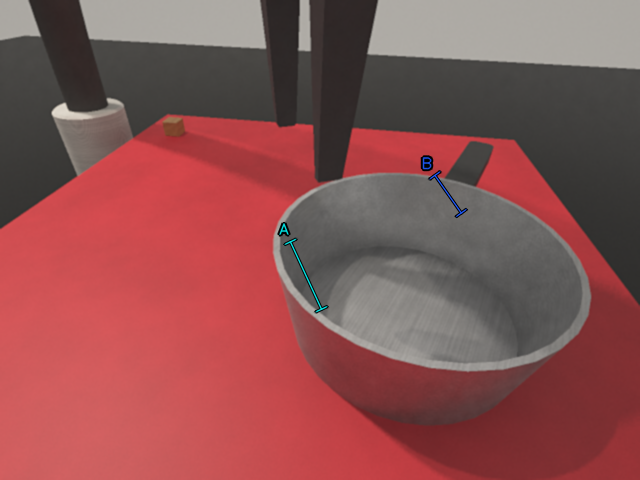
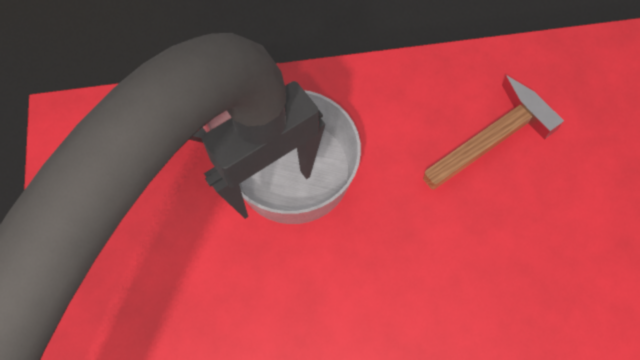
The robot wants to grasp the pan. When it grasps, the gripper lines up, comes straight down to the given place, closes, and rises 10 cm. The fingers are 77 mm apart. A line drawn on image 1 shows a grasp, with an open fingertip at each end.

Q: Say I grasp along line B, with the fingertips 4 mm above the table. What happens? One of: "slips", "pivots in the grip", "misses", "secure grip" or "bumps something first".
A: bumps something first
